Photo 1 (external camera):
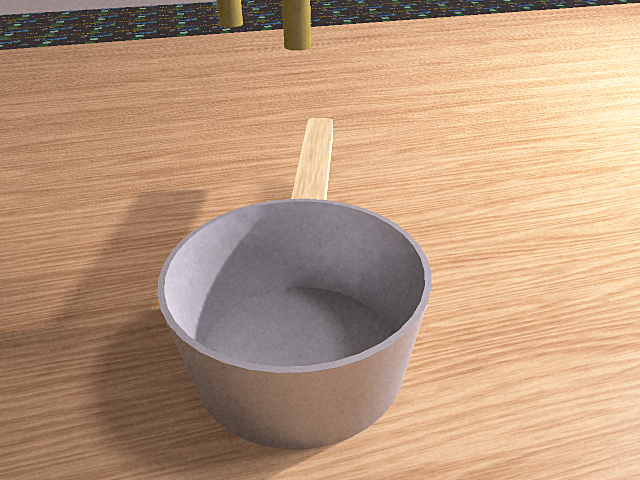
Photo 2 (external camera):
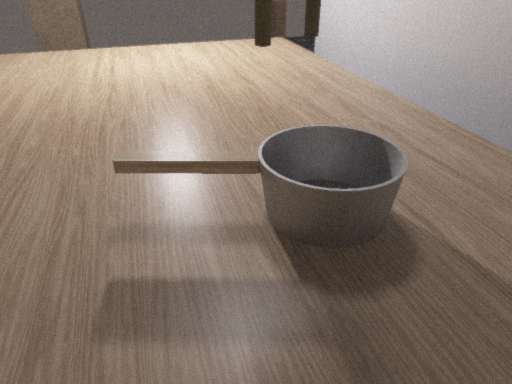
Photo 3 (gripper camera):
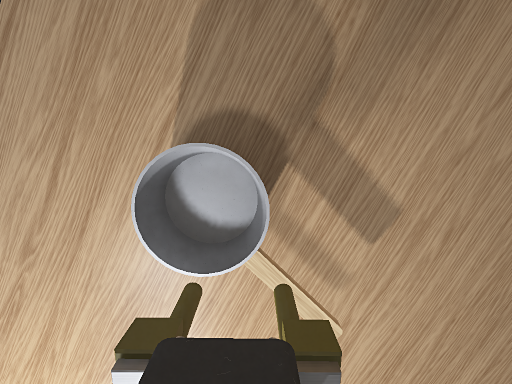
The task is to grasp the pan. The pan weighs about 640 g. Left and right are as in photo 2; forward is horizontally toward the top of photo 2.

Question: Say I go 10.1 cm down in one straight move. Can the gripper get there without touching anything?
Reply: Yes.
